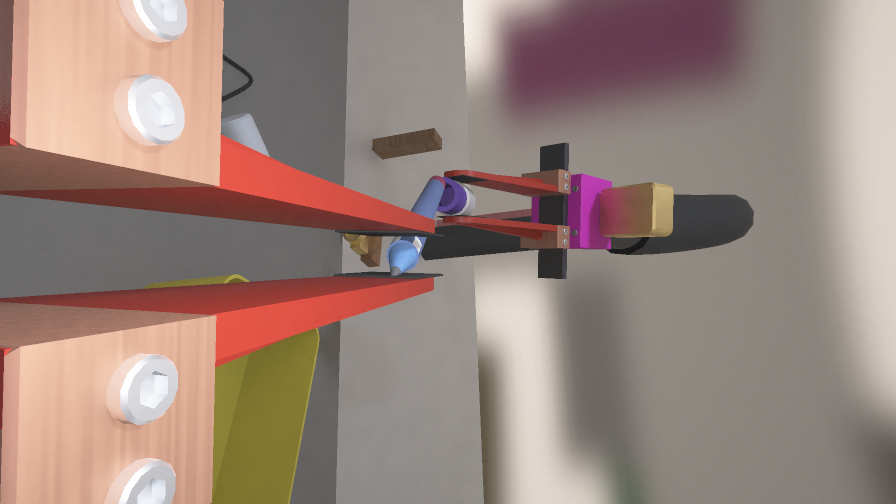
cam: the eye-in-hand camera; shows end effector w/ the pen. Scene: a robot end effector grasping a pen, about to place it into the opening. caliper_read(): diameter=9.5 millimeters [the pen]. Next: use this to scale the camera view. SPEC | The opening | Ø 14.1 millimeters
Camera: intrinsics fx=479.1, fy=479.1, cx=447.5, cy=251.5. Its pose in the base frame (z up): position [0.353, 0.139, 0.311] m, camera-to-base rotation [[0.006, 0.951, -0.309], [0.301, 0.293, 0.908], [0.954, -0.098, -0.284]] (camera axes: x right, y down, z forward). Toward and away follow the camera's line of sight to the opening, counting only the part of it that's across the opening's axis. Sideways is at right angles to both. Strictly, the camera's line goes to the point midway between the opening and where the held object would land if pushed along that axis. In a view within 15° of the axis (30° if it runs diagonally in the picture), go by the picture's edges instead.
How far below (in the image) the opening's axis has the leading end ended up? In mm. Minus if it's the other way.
-3.7
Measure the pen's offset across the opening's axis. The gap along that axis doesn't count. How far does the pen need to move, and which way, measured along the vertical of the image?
3.7 mm toward the bottom
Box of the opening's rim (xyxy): [431, 182, 453, 205]
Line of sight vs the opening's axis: 17°
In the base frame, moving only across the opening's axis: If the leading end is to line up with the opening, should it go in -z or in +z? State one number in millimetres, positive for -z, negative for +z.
3.6
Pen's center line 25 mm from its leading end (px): (433, 192)
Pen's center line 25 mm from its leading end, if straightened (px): (423, 176)
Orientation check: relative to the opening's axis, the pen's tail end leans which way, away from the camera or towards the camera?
Towards
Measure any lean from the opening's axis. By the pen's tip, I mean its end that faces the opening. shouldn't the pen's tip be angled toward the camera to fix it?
yes
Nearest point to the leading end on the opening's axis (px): (431, 188)
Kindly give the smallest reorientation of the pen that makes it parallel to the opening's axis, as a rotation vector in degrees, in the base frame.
[9, 2, -19]
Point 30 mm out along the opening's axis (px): (428, 187)
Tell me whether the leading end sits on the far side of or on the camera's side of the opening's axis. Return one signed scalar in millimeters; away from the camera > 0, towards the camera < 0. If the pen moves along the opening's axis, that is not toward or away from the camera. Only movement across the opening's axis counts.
-1.8
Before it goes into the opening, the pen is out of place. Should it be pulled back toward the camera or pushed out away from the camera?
Pushed out
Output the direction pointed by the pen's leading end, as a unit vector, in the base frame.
[-0.58, 0.79, -0.19]
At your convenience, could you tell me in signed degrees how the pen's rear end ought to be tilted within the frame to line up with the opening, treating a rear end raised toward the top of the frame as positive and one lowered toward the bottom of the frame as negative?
+11°
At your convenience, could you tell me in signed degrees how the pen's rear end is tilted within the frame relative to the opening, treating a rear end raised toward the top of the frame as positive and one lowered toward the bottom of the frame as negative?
-11°
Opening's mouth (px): (442, 194)
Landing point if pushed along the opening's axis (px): (447, 190)
